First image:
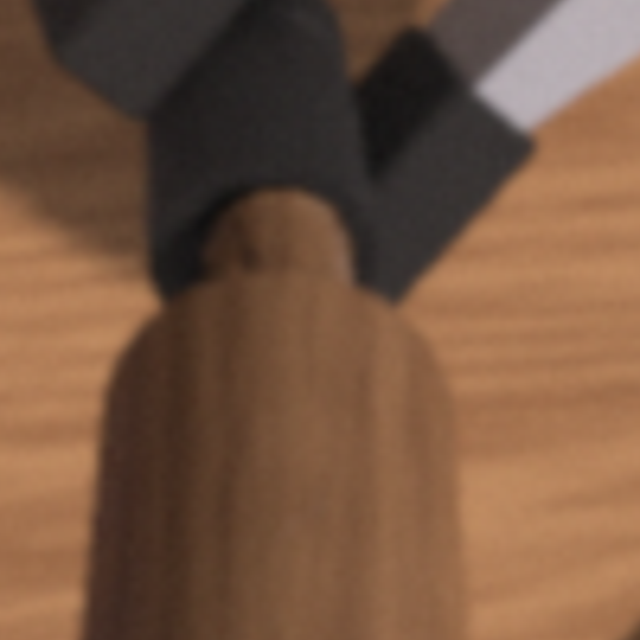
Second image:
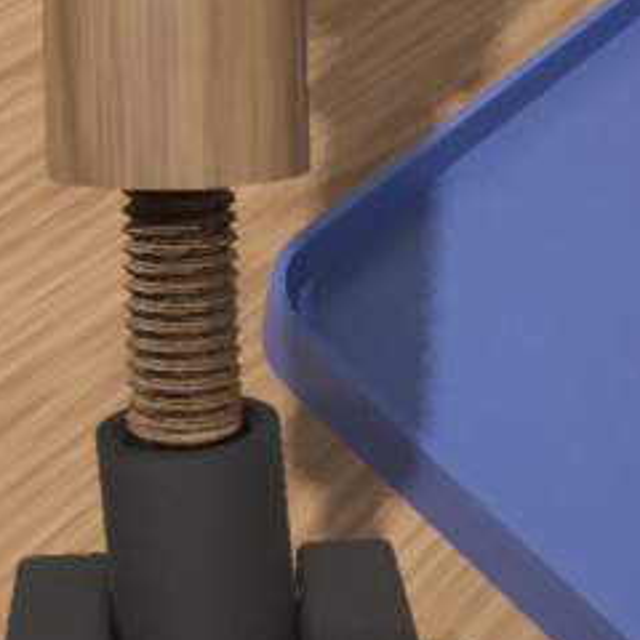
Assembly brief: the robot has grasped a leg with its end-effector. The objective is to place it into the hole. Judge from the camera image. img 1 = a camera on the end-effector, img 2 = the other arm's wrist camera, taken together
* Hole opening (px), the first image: (261, 261)
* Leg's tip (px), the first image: (279, 251)
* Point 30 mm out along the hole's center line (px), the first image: (285, 527)
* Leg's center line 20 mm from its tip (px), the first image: (277, 411)
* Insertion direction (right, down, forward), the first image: [-0.02, -0.54, 0.84]
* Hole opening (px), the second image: (187, 423)
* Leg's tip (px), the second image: (184, 425)
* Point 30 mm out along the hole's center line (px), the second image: (153, 75)
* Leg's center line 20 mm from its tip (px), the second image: (179, 188)
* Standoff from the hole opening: 0.5 mm
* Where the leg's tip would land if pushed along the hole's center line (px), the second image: (185, 430)
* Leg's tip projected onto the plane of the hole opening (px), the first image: (279, 247)

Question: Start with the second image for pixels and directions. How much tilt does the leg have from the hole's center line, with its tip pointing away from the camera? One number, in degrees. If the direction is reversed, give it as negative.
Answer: -1

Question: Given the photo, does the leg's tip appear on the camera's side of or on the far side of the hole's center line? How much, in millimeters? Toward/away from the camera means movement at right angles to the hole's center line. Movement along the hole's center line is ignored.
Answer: 1.6 mm to the camera's side

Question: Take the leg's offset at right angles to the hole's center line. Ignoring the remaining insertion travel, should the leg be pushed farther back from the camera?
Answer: Yes.

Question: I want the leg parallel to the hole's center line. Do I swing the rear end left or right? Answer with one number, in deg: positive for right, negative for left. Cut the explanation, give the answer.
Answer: -4
